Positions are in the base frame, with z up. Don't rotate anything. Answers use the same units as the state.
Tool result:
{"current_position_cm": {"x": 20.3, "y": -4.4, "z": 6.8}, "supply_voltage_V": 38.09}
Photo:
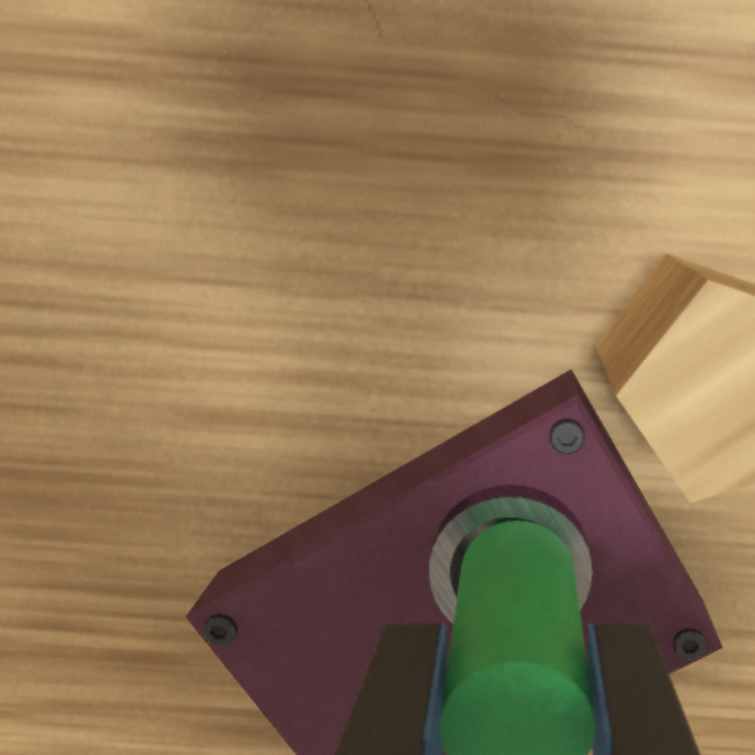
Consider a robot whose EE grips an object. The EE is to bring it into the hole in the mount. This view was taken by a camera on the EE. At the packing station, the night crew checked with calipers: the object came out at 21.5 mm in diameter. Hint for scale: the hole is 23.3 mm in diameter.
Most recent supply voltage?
38.09 V
